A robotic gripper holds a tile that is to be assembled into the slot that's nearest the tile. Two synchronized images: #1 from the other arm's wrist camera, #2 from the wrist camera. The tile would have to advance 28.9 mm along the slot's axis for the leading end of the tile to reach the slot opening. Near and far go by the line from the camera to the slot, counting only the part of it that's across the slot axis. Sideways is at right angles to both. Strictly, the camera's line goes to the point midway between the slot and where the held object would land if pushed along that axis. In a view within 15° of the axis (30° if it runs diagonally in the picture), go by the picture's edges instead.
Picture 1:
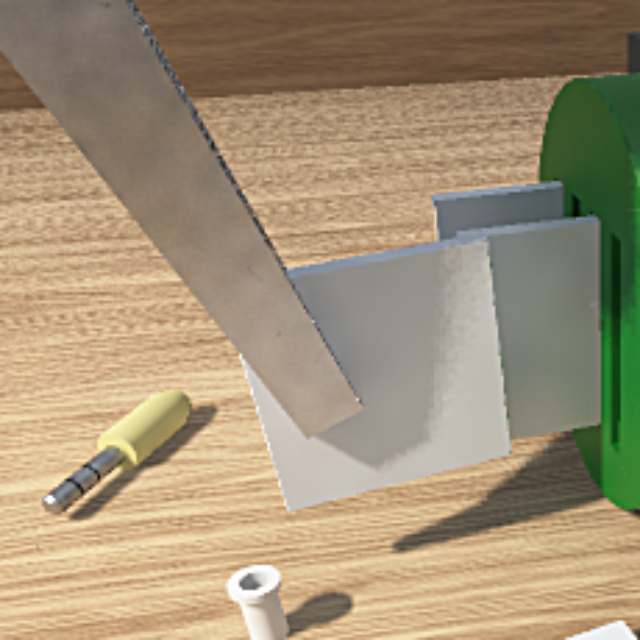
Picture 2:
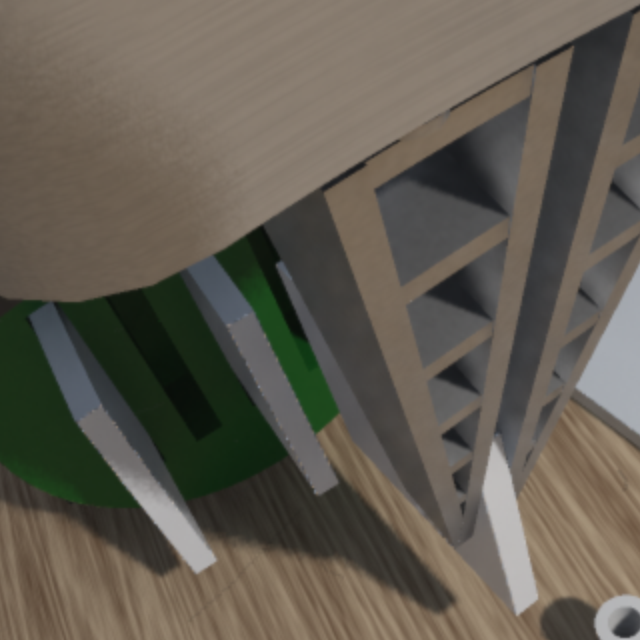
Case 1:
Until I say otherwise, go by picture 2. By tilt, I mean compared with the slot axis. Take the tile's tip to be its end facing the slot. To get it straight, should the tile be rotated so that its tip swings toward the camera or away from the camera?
Away from the camera
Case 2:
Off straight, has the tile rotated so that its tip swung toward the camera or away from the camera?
Toward the camera
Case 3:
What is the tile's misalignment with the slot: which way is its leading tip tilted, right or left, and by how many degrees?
Left, 5 degrees
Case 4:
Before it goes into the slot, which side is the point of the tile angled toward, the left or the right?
It's angled toward the left.
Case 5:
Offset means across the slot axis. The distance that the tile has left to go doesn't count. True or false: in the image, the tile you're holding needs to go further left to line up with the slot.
False
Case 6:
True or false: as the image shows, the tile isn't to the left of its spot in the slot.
False
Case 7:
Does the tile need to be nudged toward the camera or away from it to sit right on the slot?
Away from it
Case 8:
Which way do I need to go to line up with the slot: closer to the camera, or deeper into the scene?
Deeper into the scene.
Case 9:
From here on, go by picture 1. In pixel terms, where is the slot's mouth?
[615, 351]
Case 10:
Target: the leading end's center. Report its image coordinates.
[497, 351]
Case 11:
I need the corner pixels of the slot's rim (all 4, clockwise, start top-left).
[610, 231], [621, 241], [619, 456], [610, 443]
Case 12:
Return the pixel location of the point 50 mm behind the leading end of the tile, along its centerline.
[285, 398]
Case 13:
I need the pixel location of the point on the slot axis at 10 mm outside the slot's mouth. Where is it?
[576, 357]
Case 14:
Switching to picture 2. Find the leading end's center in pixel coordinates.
[328, 352]
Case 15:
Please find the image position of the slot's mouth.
[285, 282]
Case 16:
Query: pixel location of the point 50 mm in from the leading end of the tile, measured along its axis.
[486, 512]
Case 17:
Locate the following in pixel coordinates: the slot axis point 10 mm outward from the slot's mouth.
[304, 306]
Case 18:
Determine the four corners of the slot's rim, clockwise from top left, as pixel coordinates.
[226, 194], [257, 176], [334, 356], [309, 372]
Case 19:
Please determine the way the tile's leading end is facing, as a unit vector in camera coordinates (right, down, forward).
[-0.60, -0.64, 0.48]
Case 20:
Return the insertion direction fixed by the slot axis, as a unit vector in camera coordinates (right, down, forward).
[-0.52, -0.68, 0.52]
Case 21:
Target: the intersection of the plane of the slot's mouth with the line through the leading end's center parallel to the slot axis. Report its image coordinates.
[269, 277]
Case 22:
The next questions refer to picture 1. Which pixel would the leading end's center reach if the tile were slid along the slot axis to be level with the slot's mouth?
[611, 334]
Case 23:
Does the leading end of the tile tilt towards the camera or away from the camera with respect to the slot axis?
away
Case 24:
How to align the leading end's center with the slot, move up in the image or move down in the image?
down
